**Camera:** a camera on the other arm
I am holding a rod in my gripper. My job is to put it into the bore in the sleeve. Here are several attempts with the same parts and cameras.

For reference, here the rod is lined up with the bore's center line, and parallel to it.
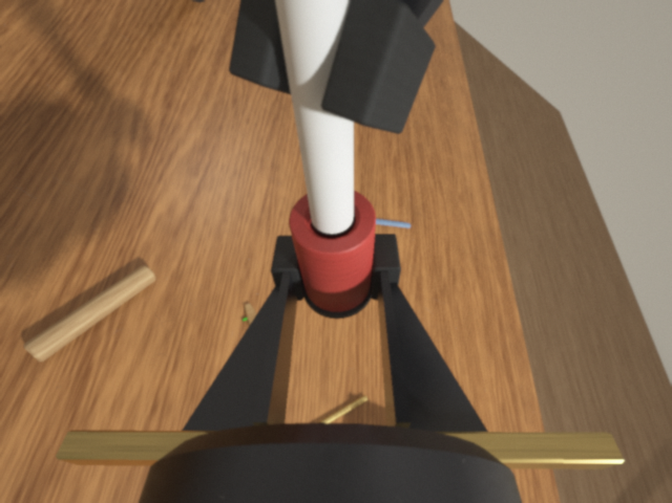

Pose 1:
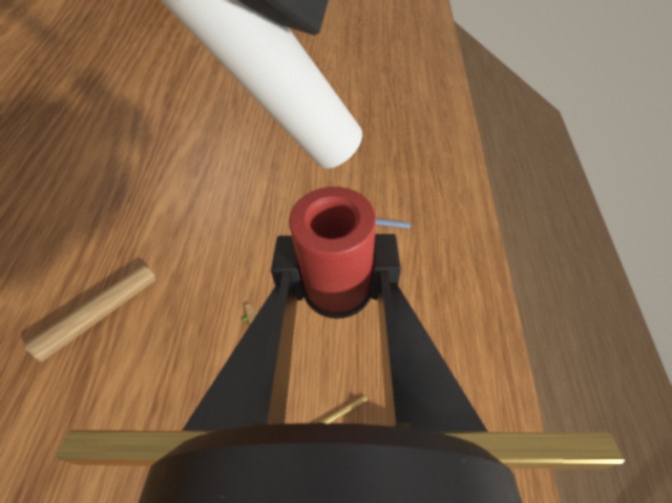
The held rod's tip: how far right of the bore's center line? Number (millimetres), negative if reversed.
2.4
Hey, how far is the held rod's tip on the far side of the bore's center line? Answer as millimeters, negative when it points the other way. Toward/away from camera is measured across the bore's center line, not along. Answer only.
-1.8
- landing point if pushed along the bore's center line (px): (341, 221)
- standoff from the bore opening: 25.0 mm

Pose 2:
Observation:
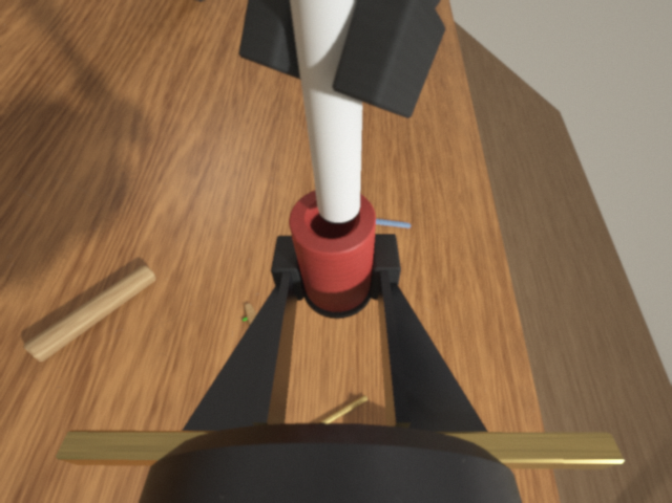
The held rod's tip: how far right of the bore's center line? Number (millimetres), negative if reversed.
1.9
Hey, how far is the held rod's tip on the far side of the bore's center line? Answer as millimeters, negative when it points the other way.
2.3
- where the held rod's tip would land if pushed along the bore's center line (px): (338, 210)
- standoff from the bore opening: 1.7 mm

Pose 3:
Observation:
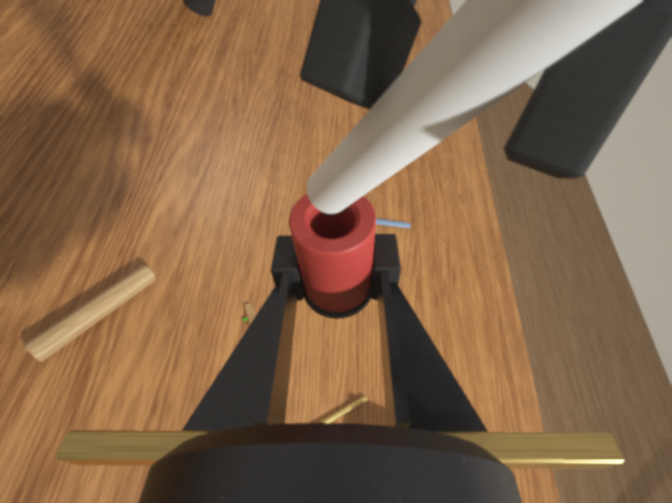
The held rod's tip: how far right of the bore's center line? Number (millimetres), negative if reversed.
-0.4
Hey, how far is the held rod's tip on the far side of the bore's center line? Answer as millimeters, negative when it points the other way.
0.0
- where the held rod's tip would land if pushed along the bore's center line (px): (330, 217)
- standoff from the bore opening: 10.0 mm
